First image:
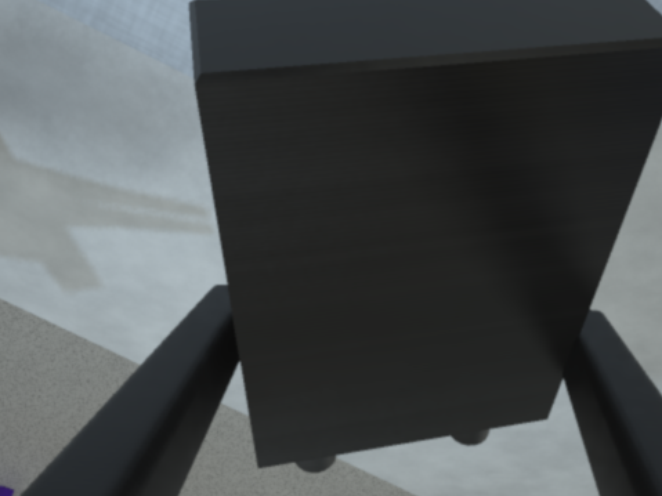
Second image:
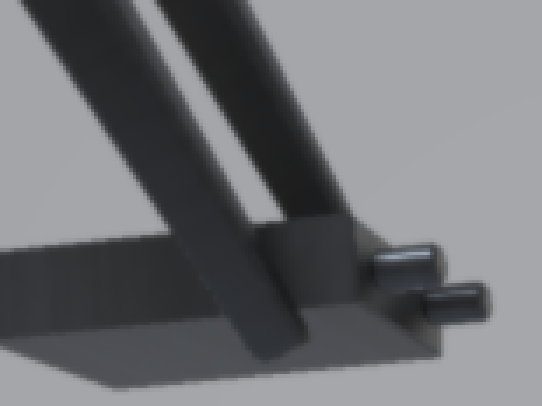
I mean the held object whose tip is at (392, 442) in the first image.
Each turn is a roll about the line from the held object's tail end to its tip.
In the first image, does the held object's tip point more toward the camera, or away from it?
Away
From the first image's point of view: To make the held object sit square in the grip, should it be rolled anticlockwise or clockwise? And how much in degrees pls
Clockwise, 17 degrees
